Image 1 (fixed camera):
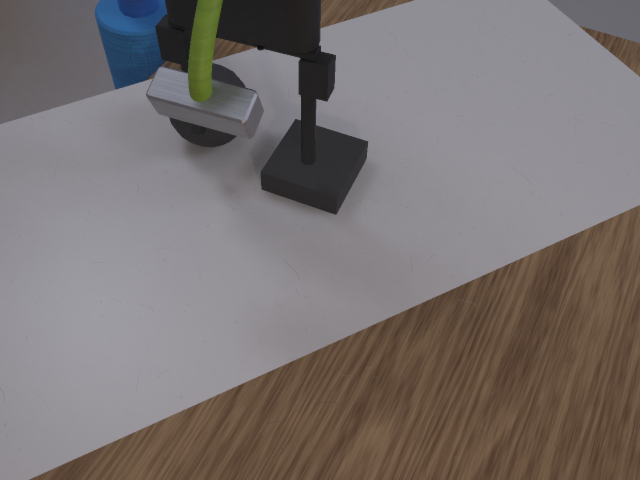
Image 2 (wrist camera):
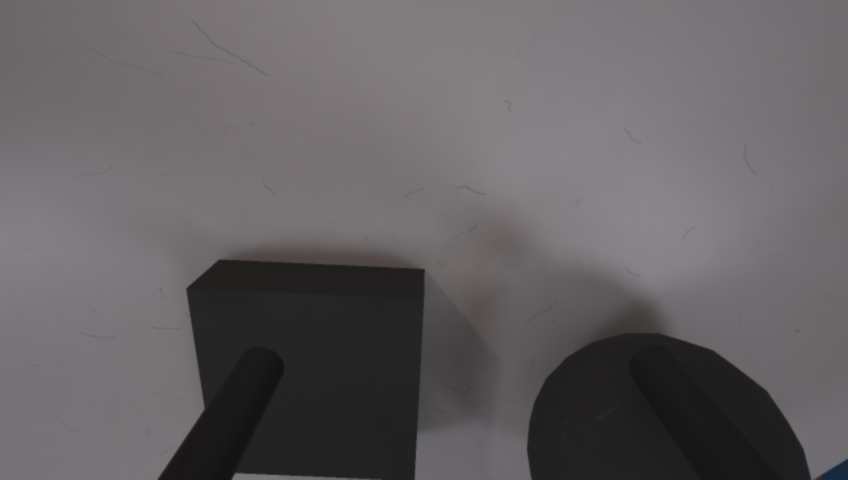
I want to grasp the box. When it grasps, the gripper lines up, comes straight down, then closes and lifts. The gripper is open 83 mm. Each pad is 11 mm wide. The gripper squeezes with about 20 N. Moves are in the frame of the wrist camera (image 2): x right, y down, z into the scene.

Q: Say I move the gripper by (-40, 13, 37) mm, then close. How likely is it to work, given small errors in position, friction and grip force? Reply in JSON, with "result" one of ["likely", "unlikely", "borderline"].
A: {"result": "likely"}

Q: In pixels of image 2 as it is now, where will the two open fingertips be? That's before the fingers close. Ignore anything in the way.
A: (199, 370) and (450, 369)

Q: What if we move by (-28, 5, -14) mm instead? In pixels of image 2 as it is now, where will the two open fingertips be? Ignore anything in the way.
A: (134, 404) and (521, 402)
